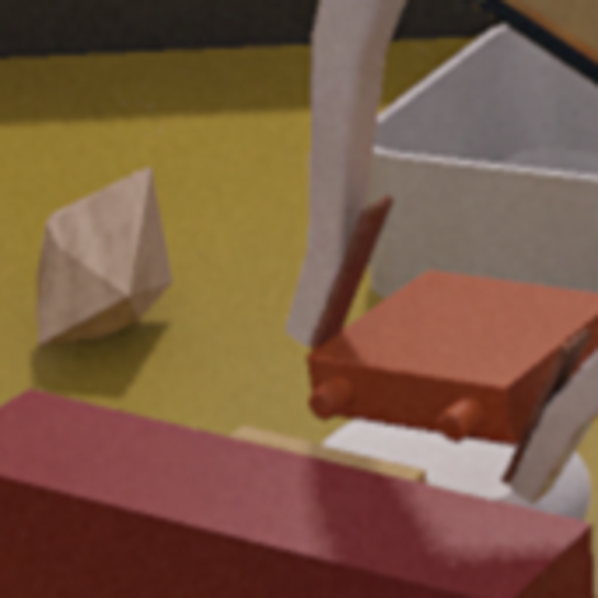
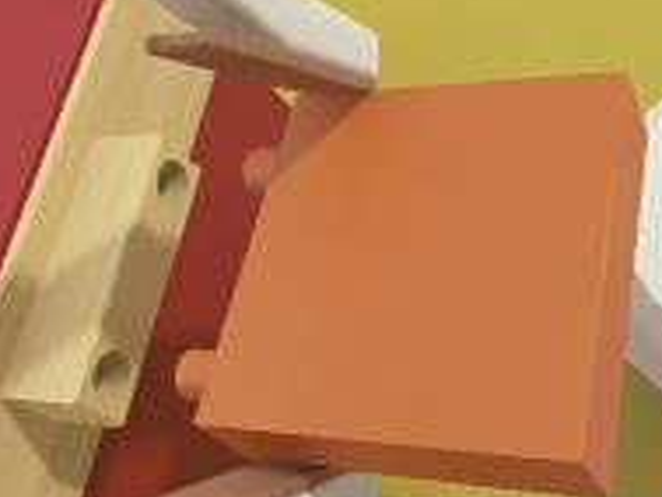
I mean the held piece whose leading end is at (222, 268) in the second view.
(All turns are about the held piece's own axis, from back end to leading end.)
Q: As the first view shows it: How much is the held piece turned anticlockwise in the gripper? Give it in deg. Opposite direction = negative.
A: 29

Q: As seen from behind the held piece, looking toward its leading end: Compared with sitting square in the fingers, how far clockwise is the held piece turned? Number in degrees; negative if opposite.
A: 29
